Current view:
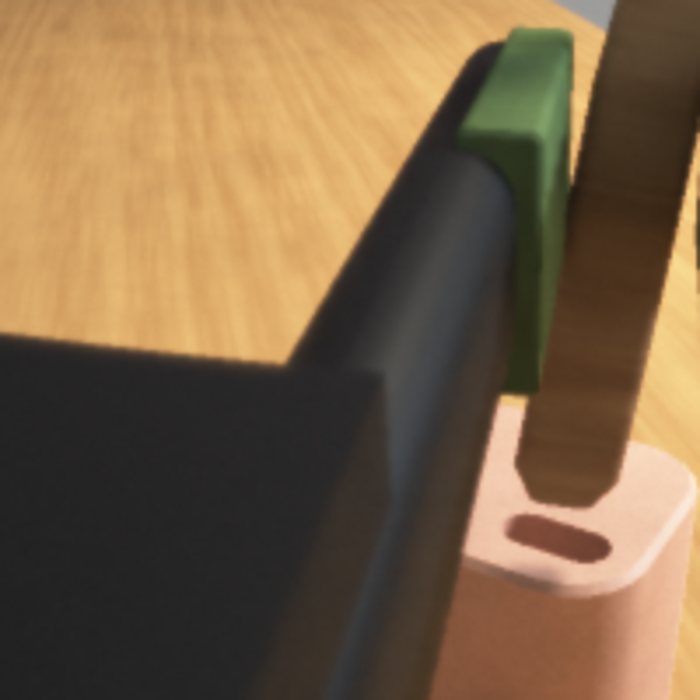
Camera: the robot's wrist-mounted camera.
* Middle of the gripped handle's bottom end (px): [560, 501]
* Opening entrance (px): [556, 537]
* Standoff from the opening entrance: 9.1 mm
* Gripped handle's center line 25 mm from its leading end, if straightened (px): [572, 320]
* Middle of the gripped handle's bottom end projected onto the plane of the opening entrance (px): [556, 559]
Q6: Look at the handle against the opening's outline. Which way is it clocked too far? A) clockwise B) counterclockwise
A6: B
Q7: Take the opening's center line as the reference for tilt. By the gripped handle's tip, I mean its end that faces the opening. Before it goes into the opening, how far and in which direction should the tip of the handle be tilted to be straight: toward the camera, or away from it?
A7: 8.2° away from the camera
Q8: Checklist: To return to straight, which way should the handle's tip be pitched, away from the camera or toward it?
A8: The tip should be pitched 8.2° away from the camera.
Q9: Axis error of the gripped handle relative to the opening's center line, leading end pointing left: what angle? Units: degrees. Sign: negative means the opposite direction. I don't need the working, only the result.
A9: 7.6
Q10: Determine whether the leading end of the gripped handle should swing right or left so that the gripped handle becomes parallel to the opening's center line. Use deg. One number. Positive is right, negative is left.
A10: 7.6
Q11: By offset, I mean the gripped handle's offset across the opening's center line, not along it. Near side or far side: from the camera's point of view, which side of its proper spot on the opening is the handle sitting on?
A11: Near side
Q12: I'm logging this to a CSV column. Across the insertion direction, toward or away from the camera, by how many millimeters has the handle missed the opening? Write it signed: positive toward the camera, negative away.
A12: 4.7
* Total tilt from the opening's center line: 11.2 degrees
